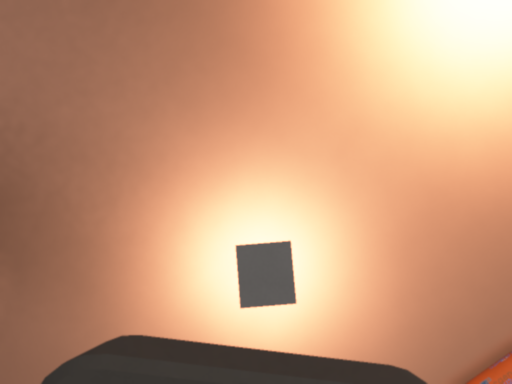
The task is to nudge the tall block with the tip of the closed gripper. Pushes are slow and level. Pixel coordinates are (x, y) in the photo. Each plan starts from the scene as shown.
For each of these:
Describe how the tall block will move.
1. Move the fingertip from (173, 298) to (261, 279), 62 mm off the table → It starts to tip over.
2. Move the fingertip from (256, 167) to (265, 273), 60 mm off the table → It starts to tip over.
